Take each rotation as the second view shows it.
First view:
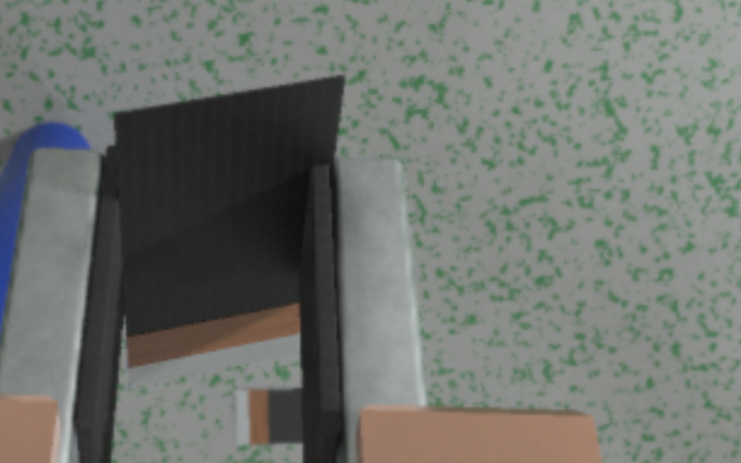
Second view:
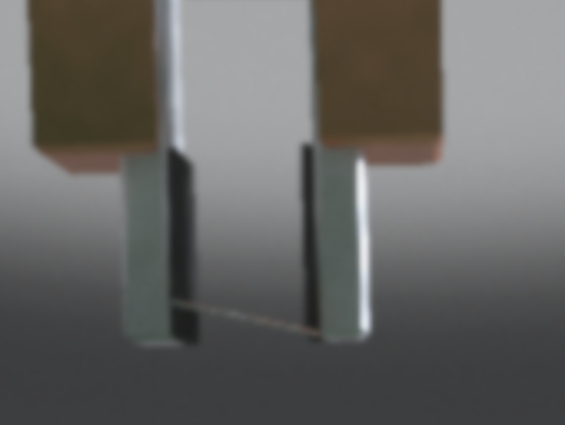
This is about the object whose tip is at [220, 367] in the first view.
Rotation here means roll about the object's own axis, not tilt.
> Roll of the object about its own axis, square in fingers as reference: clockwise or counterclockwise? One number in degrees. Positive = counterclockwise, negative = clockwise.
-14
